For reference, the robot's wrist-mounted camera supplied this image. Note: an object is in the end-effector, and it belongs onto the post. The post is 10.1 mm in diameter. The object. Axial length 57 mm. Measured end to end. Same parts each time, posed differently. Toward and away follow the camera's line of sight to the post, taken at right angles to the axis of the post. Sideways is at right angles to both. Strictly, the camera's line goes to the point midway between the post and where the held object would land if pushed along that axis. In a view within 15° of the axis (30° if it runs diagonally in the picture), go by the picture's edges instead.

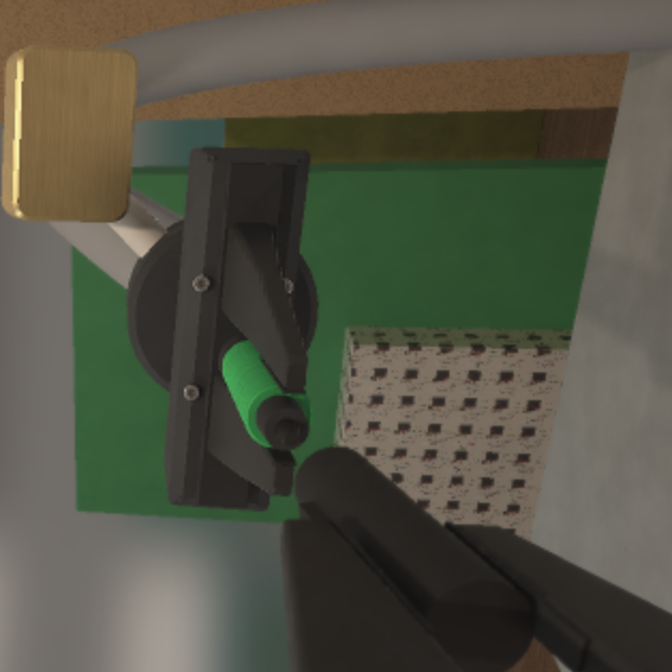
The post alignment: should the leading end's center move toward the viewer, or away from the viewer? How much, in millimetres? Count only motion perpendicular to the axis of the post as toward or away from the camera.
2.5 mm toward
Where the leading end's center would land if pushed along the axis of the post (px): (308, 444)

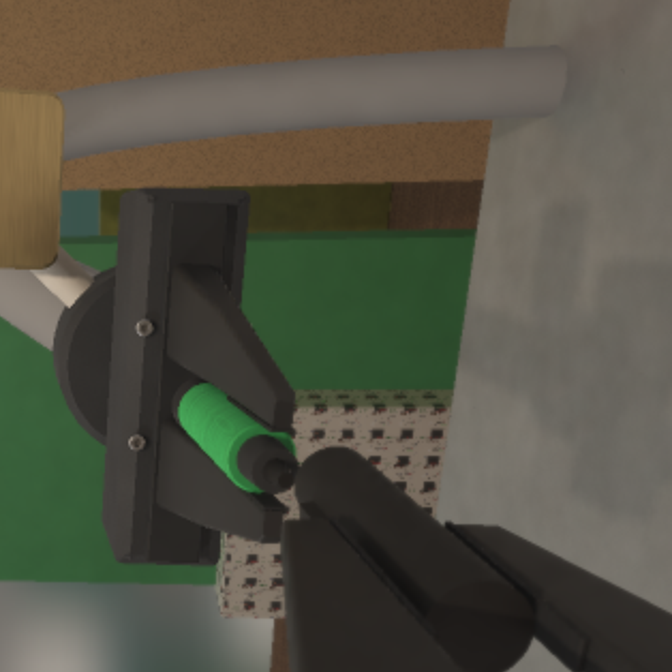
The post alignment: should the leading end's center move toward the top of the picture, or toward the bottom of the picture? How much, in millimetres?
1.3 mm down
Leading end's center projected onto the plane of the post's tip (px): (320, 473)

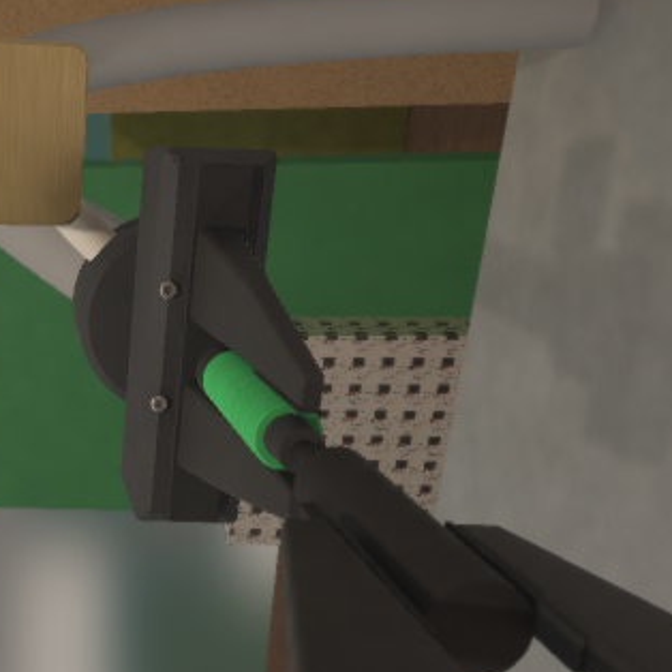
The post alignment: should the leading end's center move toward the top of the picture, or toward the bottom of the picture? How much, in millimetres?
0.0 mm
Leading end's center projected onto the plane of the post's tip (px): (313, 463)

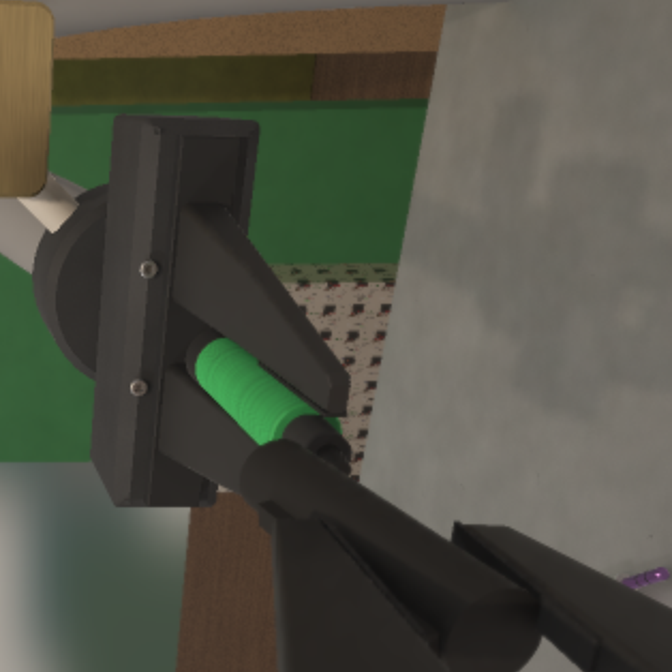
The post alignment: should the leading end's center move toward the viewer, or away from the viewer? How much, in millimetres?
9.5 mm away
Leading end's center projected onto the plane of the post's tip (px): (272, 473)
